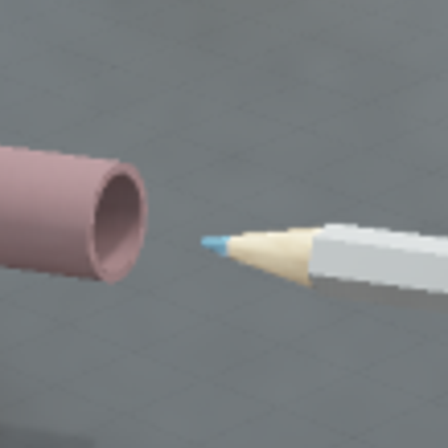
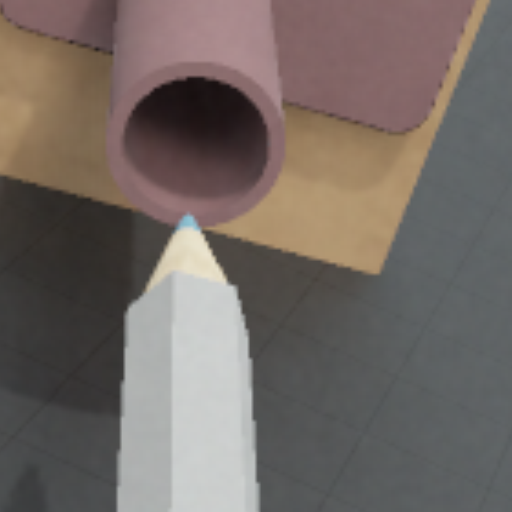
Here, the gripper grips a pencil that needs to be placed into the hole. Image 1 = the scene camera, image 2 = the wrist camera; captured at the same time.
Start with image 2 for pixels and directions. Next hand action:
It's lined up and straight, so push it straight in.
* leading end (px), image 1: (202, 242)
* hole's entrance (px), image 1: (117, 222)
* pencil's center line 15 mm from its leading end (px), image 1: (313, 258)
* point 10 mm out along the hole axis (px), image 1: (190, 232)
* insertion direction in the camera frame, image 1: [-0.93, -0.15, 0.33]
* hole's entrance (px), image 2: (195, 146)
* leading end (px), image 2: (187, 219)
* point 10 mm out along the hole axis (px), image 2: (196, 200)
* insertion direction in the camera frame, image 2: [0.00, -0.57, 0.82]
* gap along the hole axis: 12 mm
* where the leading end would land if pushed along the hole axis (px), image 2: (187, 155)
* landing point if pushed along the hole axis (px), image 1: (116, 230)

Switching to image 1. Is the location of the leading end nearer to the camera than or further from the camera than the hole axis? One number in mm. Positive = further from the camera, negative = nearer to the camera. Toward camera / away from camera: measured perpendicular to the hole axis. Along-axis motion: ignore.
0
